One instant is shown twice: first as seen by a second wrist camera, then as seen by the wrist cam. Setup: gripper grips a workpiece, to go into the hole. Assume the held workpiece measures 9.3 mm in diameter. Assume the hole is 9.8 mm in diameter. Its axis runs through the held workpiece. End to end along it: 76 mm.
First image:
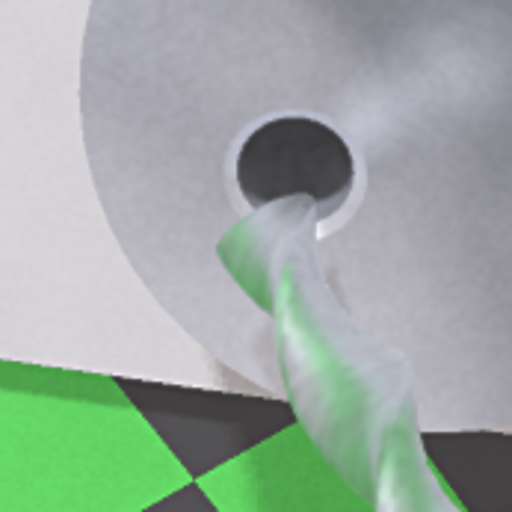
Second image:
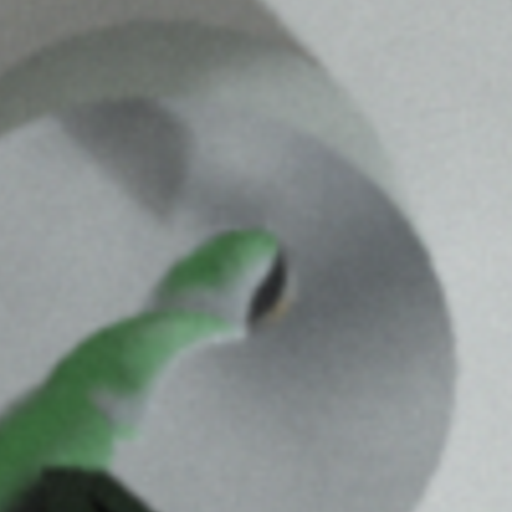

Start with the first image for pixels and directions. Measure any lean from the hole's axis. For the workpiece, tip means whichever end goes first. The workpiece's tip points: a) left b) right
a
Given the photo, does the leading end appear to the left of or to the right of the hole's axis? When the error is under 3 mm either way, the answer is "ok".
ok
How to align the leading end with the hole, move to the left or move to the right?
right
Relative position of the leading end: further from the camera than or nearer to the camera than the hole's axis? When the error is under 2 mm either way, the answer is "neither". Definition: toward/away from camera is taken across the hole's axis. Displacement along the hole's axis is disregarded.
further
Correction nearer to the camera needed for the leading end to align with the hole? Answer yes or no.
yes
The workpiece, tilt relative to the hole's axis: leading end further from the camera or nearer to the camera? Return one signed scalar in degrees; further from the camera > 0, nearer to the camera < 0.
-10
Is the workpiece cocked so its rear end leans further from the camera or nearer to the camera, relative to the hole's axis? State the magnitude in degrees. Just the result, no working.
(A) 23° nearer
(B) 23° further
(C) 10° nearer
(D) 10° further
D
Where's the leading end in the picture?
(266, 227)
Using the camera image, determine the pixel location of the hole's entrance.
(295, 176)
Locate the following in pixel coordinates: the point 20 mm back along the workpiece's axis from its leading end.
(343, 371)
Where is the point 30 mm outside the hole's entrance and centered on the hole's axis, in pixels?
(288, 334)
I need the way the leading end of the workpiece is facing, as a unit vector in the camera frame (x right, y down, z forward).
[-0.42, -0.59, 0.69]
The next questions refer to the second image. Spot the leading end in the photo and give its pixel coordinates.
(246, 265)
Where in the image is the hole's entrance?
(236, 281)
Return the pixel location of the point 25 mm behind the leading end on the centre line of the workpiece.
(146, 357)
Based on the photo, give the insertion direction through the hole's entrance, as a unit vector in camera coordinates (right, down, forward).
[0.14, -0.39, 0.91]
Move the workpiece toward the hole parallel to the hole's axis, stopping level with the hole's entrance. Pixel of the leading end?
(244, 248)
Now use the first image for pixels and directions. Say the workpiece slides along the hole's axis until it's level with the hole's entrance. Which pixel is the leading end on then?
(267, 204)
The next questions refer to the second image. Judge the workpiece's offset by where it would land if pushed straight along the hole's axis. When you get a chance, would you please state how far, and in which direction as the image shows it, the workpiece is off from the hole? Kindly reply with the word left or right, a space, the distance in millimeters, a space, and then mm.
right 1 mm
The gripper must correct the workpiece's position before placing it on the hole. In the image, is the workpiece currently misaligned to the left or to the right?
To the right
